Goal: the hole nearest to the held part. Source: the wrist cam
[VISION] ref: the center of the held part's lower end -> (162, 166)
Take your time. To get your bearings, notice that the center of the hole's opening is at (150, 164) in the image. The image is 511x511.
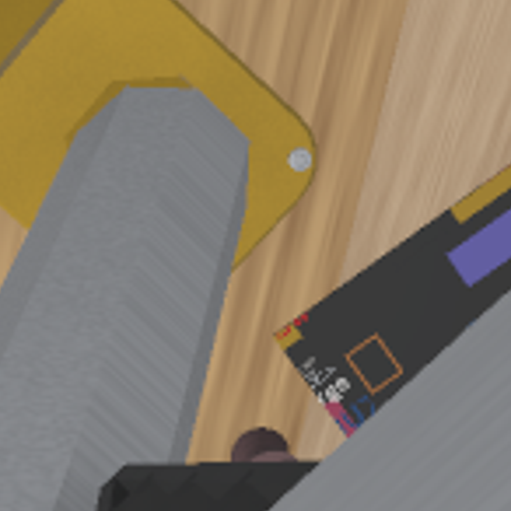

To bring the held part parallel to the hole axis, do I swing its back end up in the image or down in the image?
Up
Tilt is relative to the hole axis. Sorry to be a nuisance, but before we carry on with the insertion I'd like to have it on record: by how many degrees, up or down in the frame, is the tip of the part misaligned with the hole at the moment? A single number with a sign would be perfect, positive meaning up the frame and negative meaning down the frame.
+17°
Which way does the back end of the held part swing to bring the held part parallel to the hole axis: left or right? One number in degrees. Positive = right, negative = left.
+14
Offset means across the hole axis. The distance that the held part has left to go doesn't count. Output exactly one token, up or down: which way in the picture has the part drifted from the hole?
up
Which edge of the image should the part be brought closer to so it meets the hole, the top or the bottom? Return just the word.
bottom
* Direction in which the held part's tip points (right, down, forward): [0.24, -0.59, 0.77]
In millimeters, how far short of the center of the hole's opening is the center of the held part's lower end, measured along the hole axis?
Unclear when looking along the axis: roughly 0 to 21 mm. A side view would settle it.
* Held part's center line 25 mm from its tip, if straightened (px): (180, 190)
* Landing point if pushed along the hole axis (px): (156, 158)
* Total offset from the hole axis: 1.5 mm
